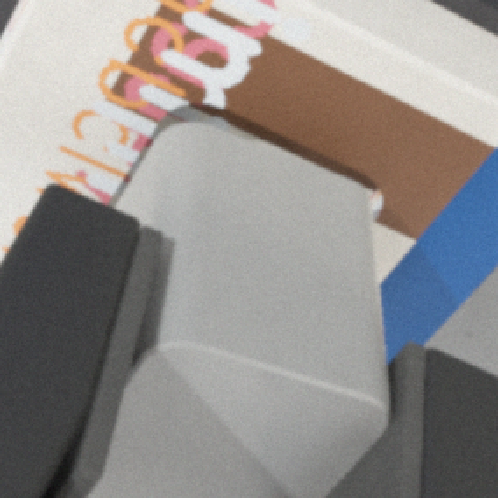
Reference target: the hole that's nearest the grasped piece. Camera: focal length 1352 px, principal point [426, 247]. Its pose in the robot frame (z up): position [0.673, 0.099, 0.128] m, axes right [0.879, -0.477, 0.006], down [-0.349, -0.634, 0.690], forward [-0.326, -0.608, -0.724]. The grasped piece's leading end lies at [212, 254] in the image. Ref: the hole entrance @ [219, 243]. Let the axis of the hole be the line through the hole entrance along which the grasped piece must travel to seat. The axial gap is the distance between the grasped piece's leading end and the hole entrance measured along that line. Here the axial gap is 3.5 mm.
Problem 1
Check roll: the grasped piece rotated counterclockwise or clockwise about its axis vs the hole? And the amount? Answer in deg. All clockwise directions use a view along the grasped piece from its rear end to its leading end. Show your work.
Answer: Across its leading end, its midline runs from [107, 218] to [311, 288]
Matched to the hole, that would run from [107, 217] to [310, 288]
So it's rolled about 1° counterclockwise
Final answer: 1° counterclockwise
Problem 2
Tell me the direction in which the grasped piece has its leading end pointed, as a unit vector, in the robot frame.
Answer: [-0.06, 0.06, -1.00]
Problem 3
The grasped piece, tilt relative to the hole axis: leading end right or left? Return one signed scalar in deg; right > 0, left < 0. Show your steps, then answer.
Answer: Leading end at [212, 254]
20 mm back along its center line: [206, 457]
If it were straight, that would be at [181, 454]
The difference has a component of 25.7 px right
At about 14.52 px/mm, that's 25.7 / 14.52 = 1.8 mm
Its rear end leans asin(1.8 / 20) = 5° that way, so its leading end points left
Final answer: -5
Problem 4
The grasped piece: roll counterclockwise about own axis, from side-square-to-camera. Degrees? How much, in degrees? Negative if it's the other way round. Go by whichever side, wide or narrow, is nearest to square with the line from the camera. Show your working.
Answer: Across its leading end, its midline runs from [107, 218] to [311, 288]
Square to the camera, that would run from [98, 251] to [323, 257]
So it's rolled about 24° clockwise
Final answer: -24
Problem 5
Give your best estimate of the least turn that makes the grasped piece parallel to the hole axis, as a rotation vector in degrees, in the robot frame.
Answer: [-4, -4, 0]
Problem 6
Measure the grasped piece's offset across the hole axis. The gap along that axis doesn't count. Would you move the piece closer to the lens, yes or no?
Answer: No
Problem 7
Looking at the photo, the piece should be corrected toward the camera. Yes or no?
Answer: No
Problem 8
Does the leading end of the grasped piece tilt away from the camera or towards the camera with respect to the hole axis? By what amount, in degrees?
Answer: 0°
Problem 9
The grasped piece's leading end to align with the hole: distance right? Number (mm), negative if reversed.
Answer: +0.4
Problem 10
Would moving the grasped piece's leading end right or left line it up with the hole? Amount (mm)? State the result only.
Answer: 0.4 mm right
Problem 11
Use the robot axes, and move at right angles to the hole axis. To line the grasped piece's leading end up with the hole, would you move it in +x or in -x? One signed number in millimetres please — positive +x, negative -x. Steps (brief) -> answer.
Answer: Move right ≈ 0.4 mm, along [0.76, -0.65, 0.00]
Move away from the camera ≈ 2.1 mm, along [-0.65, -0.76, 0.00]
x: 0.4 × 0.76 + 2.1 × -0.65 = -1.1 mm
Final answer: -1.1
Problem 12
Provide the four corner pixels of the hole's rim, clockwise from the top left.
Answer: [180, 87], [399, 190], [251, 371], [51, 293]
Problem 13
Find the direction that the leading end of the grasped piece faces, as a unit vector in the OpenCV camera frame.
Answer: [-0.09, -0.70, 0.70]
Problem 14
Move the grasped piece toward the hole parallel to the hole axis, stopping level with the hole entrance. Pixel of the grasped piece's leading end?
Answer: [217, 224]
